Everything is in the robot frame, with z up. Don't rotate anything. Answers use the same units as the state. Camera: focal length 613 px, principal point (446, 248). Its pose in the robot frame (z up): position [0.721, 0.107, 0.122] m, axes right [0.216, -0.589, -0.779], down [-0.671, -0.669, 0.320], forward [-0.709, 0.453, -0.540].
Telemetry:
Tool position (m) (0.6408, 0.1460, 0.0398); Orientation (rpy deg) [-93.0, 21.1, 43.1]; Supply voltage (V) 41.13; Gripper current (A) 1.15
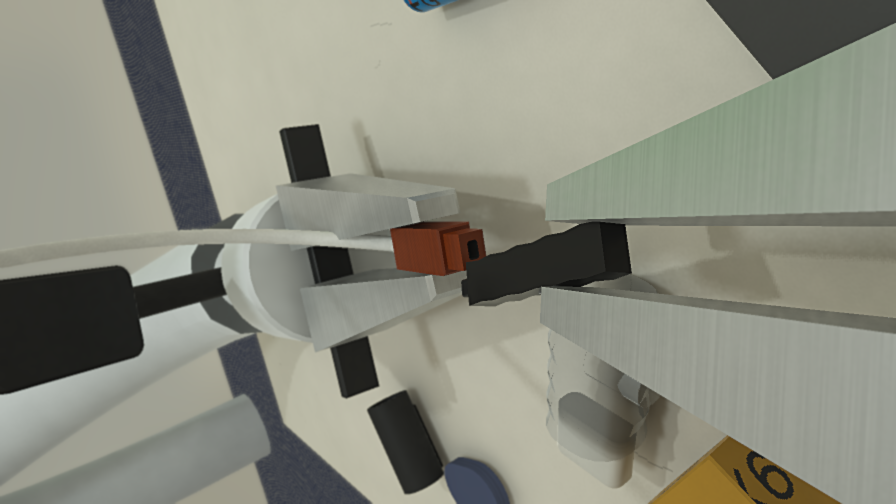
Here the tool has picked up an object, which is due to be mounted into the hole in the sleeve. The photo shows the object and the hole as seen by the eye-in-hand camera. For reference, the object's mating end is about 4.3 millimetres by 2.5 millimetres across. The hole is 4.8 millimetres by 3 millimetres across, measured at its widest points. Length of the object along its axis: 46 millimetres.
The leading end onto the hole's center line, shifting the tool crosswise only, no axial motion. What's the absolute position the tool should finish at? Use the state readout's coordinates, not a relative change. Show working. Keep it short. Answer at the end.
Now at (0.6408, 0.1460, 0.0398)
Move by (0.0060, 0.0053, -0.0053)
x: 0.6408 + 0.0060 = 0.6468
y: 0.1460 + 0.0053 = 0.1513
z: 0.0398 - 0.0053 = 0.0345
Answer: (0.6468, 0.1513, 0.0345)
